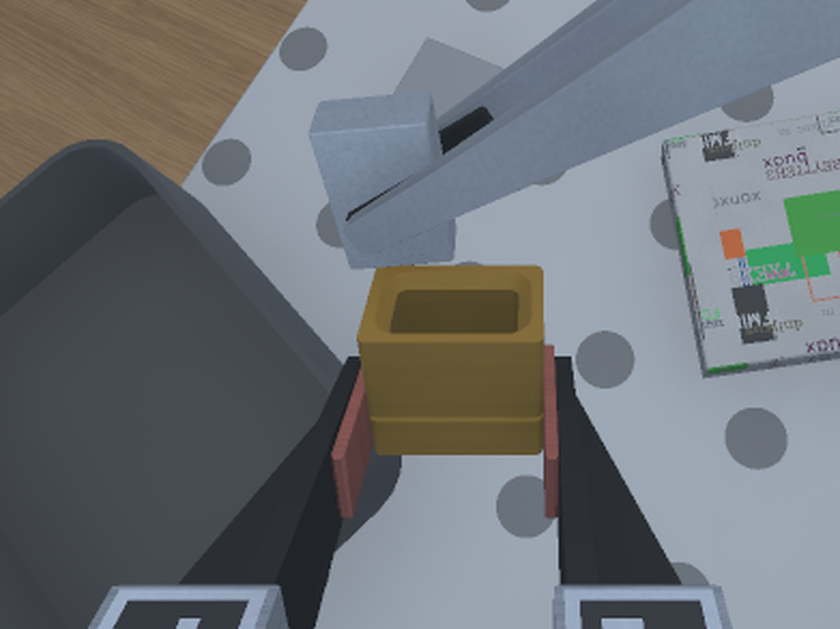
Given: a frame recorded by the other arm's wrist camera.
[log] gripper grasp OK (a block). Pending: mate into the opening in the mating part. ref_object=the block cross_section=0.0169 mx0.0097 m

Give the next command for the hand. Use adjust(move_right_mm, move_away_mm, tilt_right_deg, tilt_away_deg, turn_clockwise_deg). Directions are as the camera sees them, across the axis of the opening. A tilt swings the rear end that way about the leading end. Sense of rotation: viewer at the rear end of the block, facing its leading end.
adjust(7.1, -14.3, 6, 6, 1)
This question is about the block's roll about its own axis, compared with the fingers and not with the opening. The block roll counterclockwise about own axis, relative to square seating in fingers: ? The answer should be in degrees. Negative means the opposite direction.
1.4
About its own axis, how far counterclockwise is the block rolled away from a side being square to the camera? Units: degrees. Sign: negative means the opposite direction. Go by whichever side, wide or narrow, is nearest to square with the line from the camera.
-13.6
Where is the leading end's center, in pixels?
[404, 247]
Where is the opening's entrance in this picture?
[455, 301]
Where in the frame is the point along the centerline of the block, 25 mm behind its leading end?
[371, 112]
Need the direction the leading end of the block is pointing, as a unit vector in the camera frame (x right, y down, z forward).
[0.09, 0.75, 0.66]
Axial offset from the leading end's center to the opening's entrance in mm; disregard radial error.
1.3 mm
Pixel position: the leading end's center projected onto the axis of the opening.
[454, 294]
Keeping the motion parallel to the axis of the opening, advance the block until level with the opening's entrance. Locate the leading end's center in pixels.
[405, 254]
